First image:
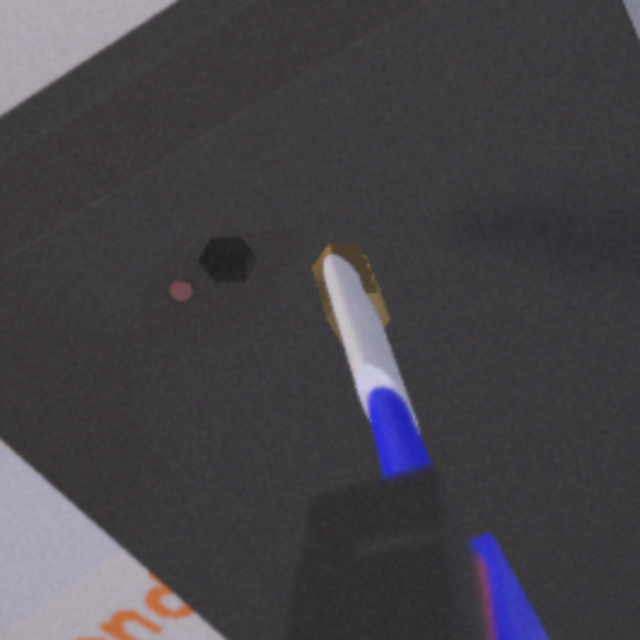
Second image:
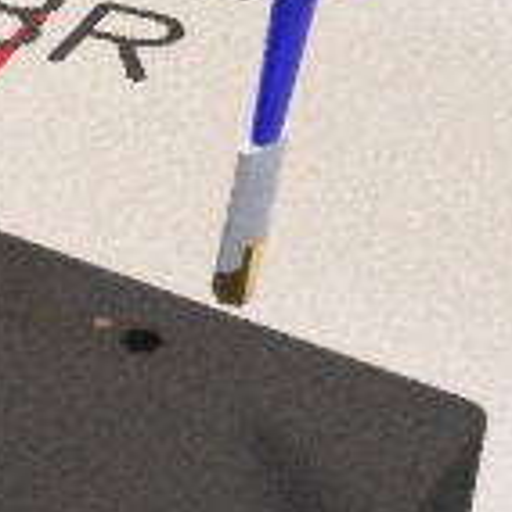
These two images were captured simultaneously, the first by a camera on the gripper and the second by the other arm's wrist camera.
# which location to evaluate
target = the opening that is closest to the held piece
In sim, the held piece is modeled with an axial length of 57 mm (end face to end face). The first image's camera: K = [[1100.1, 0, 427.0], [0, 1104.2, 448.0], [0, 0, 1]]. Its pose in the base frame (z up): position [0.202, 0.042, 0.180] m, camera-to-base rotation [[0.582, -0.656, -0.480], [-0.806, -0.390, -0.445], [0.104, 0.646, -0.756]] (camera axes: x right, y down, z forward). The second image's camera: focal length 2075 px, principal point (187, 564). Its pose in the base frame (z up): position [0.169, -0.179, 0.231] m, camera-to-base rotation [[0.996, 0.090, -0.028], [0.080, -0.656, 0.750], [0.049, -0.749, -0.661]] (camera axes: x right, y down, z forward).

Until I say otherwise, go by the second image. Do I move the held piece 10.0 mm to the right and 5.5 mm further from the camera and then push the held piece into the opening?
No. That move goes the wrong way. Tilt the held piece's rear end 6 deg to the left and 3 deg further from the camera, pivoting on its leading end. Roll it 7 deg anticlockwise, as seen from its rear end. Move the held piece 10.0 mm to the left and 5.5 mm further from the camera. Then push it straight in.
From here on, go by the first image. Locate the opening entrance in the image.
(228, 261)
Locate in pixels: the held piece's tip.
(341, 266)
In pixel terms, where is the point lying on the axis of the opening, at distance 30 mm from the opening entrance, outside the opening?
(215, 482)
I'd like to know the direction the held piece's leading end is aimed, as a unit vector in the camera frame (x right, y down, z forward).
[-0.21, -0.59, 0.78]
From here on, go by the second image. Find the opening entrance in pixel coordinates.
(141, 339)
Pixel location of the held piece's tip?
(231, 294)
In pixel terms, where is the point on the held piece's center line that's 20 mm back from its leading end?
(264, 144)
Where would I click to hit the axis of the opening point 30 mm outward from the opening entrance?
(151, 110)
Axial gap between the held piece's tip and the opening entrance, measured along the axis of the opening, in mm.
10.7 mm
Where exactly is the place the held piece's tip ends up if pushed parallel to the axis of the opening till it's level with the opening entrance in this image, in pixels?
(225, 372)
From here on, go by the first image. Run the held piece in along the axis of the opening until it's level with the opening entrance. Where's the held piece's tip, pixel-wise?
(336, 203)
